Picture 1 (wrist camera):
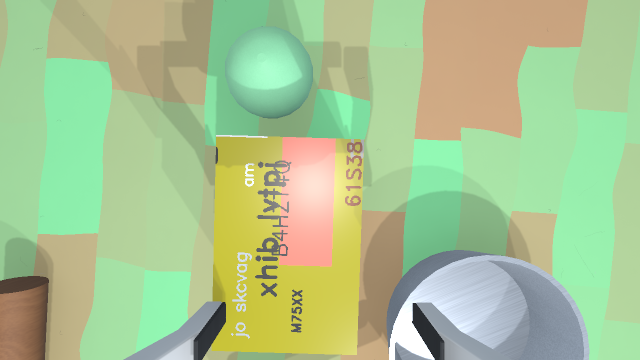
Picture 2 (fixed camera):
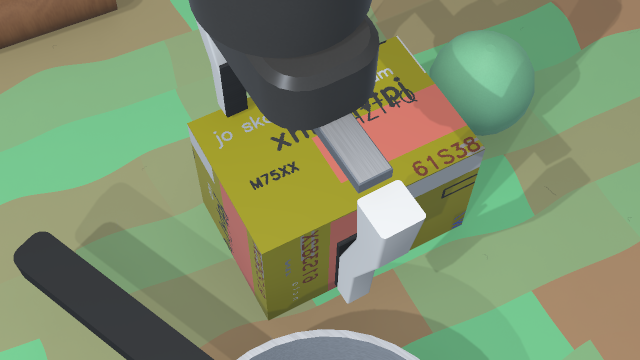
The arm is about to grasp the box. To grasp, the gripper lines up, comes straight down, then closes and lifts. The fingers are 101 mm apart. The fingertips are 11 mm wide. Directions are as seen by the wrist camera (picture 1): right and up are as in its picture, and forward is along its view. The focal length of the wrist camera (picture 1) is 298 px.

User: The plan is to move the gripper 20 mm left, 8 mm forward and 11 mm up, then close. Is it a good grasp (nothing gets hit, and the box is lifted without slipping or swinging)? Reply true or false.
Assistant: true

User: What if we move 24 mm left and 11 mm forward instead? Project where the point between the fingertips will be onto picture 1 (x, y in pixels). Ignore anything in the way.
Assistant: (277, 303)

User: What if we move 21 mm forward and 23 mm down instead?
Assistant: (319, 334)

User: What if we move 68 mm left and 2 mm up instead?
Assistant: (193, 308)

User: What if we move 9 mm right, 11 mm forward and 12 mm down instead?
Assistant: (335, 324)

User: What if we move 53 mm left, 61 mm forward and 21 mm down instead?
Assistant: (247, 304)

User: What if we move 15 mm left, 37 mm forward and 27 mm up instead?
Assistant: (296, 246)
